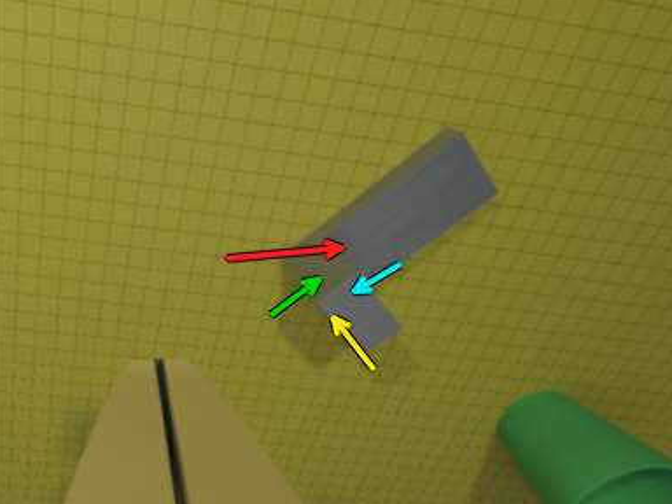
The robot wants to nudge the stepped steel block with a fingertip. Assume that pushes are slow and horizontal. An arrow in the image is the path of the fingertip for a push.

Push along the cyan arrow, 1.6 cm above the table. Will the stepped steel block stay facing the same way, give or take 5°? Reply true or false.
false
